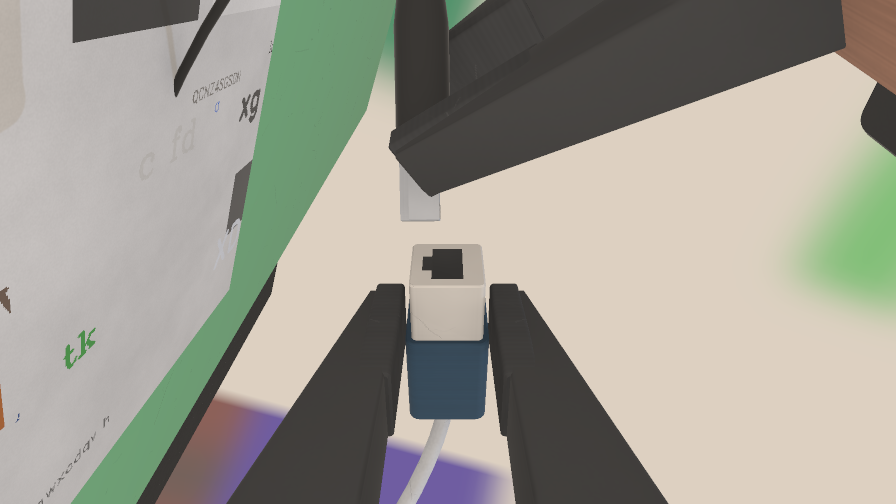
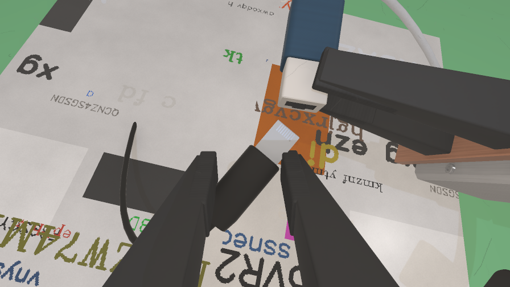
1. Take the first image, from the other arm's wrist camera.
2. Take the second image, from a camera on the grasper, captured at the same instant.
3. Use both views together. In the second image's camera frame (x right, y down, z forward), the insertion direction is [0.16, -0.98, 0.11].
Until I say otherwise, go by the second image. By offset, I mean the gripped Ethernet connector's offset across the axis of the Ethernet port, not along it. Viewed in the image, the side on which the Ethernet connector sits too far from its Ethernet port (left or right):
Left
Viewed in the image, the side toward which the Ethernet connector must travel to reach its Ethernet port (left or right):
Right
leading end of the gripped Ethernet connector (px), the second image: [288, 129]
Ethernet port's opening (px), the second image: [300, 105]
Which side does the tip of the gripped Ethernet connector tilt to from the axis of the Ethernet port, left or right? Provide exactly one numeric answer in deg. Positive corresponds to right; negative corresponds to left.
+31
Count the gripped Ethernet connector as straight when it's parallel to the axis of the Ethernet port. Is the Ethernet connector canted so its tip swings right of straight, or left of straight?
Right
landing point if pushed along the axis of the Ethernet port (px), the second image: [291, 107]
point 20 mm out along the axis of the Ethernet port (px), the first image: [447, 185]
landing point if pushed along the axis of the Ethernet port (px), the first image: [426, 256]
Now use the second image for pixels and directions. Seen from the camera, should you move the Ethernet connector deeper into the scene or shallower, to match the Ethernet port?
Shallower
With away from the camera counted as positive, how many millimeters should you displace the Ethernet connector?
-5 mm
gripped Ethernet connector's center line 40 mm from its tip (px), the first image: [422, 43]
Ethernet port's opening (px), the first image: [447, 263]
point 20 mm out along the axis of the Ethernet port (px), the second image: [293, 153]
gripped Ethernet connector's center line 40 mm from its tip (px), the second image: [226, 202]
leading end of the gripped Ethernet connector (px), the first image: [425, 220]
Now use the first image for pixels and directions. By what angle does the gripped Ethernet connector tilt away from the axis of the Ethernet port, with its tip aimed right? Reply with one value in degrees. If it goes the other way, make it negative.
0
